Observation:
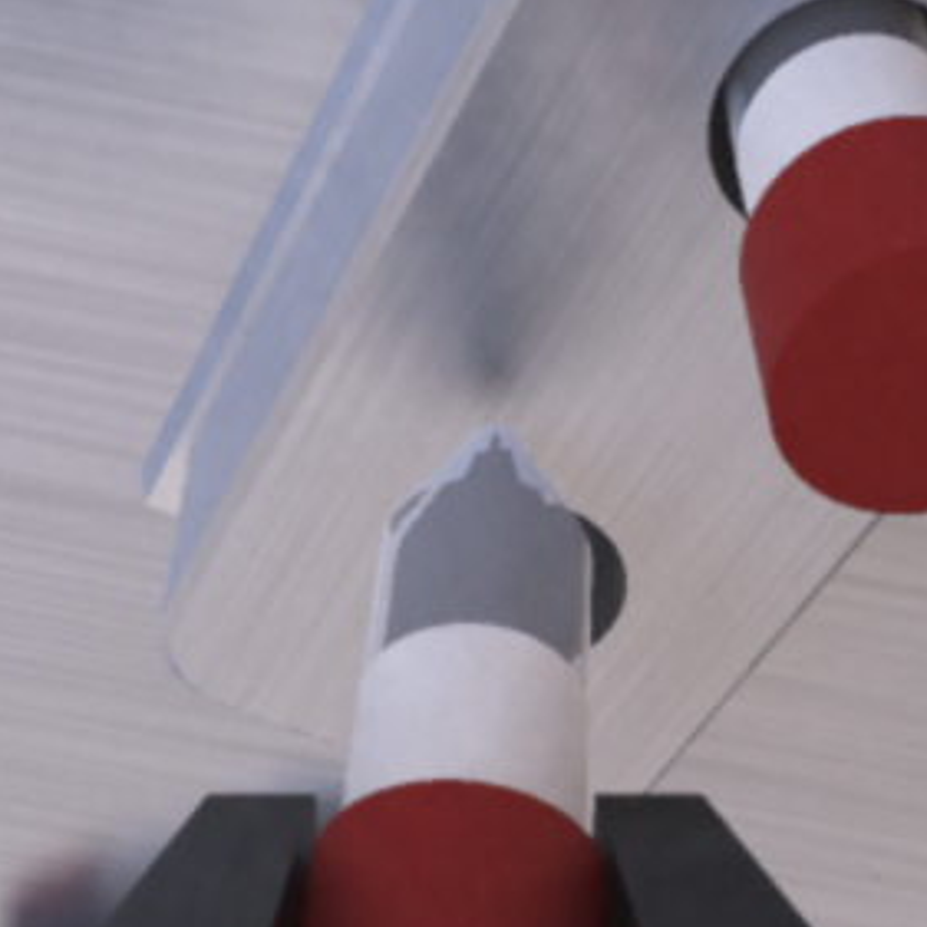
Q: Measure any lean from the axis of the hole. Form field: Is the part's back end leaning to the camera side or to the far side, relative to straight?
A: The back end leans 2° to the far side.

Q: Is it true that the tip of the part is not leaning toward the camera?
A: No

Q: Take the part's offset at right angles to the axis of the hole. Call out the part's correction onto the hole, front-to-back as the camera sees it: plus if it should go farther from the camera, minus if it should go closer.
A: +16 mm

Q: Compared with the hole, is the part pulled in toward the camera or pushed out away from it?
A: Pulled in

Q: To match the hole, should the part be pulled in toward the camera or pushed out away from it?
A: Pushed out

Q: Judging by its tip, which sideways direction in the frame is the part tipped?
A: Right

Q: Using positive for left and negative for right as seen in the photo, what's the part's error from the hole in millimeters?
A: +1 mm

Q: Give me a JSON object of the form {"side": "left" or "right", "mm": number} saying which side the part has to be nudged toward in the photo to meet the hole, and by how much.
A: {"side": "right", "mm": 1}

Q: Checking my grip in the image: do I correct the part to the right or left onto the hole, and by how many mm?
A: Right, 1 mm
